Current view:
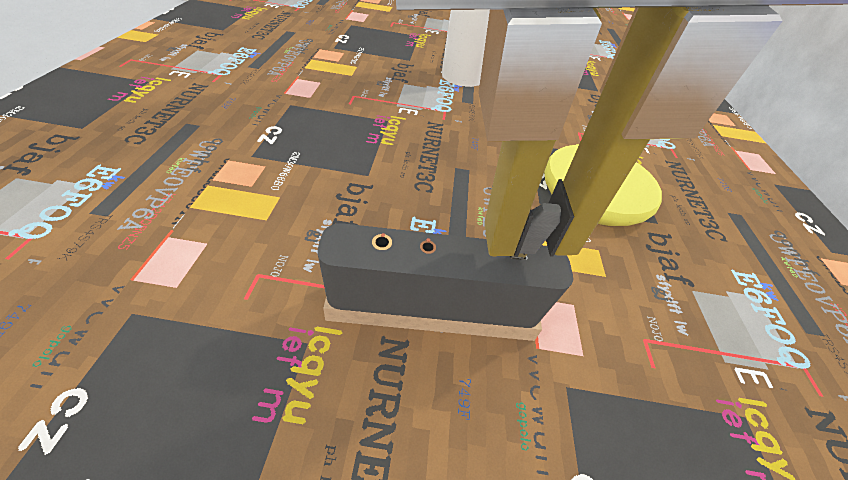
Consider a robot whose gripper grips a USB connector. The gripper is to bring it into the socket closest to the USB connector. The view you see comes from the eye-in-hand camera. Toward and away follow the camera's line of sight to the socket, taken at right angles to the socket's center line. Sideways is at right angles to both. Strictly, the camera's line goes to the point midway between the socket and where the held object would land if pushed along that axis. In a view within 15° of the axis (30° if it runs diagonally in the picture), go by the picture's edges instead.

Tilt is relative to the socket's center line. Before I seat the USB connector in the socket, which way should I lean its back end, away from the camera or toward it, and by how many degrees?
Away from the camera, by 3.4 degrees.
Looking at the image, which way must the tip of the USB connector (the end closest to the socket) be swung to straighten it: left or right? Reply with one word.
right
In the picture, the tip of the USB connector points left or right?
left
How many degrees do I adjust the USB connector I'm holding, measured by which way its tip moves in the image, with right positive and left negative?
3.9°
